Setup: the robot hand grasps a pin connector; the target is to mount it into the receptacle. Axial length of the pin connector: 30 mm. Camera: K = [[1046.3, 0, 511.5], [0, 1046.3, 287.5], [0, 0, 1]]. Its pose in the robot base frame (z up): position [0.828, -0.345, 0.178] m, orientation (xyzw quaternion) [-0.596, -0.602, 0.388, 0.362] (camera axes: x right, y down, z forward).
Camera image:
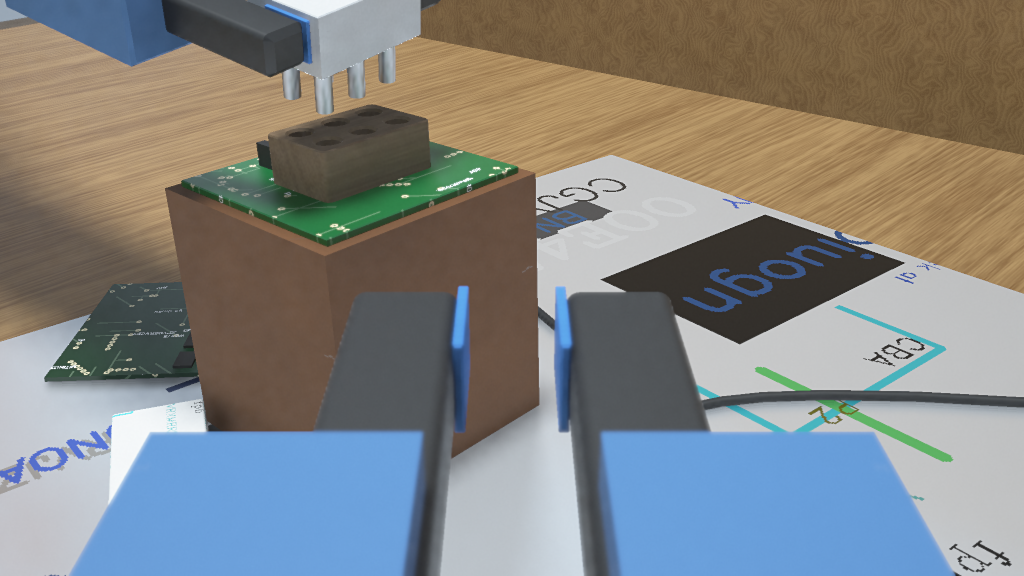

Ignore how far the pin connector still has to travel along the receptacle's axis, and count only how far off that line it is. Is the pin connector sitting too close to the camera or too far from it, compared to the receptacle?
Too far
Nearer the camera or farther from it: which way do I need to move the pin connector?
Nearer the camera.
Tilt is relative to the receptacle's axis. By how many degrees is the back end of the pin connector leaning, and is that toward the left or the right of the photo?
2°, toward the right.
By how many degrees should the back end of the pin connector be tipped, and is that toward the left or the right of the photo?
2°, toward the left.
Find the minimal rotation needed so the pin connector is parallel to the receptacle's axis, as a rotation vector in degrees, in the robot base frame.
[5, -12, 0]
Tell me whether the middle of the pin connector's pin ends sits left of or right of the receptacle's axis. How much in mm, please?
left, 1.2 mm
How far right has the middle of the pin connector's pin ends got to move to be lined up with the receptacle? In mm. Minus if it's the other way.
1.2
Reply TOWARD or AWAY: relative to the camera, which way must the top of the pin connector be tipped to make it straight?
AWAY
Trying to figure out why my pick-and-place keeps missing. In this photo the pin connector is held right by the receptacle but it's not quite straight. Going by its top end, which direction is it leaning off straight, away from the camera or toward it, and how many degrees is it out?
Toward the camera, 12°
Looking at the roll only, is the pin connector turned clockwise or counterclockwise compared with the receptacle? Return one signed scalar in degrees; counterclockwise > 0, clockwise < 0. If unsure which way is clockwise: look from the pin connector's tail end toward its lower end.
6
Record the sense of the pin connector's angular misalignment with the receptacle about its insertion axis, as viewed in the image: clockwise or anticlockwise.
anticlockwise
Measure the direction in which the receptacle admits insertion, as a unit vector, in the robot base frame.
[0.00, 0.00, -1.00]
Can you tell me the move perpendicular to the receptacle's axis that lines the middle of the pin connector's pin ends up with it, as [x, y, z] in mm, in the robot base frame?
[1.5, 1.5, 0.0]
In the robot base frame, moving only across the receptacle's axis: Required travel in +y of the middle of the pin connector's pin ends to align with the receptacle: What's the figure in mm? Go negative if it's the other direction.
1.5
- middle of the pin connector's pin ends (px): [340, 87]
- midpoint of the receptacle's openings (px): [349, 126]
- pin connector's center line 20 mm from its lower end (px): [337, 17]
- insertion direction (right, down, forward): [0.03, 0.90, 0.44]
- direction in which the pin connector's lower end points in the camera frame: [-0.05, 0.79, 0.61]
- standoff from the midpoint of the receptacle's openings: 10.4 mm
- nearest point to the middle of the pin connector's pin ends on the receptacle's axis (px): [345, 88]
